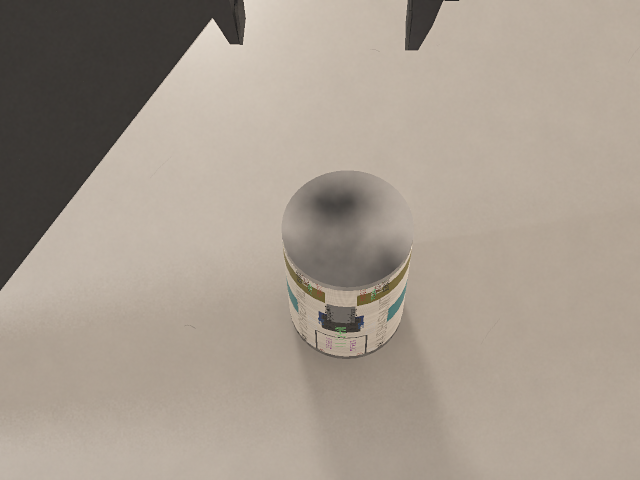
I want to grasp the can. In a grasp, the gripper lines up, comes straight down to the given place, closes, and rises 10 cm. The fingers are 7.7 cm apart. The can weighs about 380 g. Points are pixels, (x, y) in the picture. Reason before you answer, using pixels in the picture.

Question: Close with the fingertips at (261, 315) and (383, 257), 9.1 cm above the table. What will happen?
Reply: Way in: a finger hits the can at (393, 252).
Answer: A finger hits the can on the way in.
